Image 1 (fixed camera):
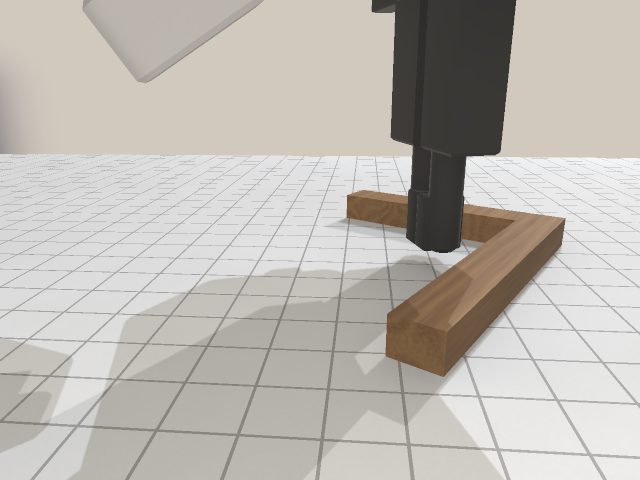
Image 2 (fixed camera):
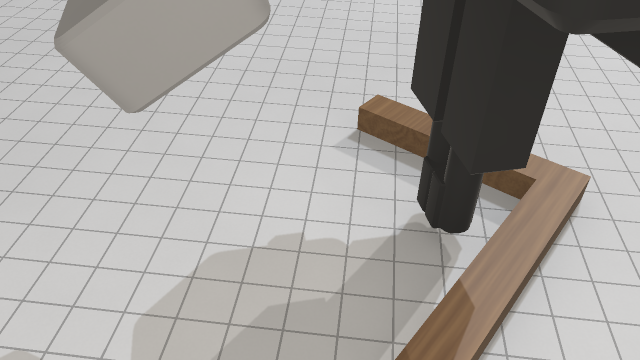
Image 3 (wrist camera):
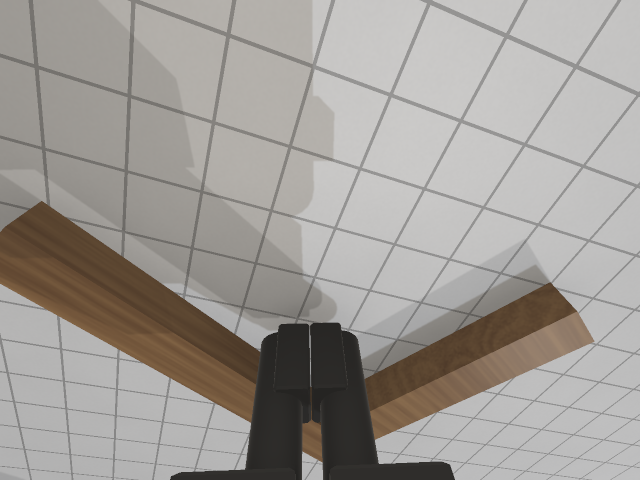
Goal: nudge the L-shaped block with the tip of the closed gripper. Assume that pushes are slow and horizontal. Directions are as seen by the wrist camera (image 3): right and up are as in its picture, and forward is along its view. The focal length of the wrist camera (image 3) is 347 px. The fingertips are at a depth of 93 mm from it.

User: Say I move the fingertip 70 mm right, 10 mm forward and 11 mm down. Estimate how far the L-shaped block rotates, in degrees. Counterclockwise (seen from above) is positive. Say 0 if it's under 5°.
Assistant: -18

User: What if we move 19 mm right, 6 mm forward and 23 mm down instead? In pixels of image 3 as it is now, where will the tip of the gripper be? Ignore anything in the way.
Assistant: (375, 413)

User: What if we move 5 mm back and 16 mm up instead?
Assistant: (309, 285)
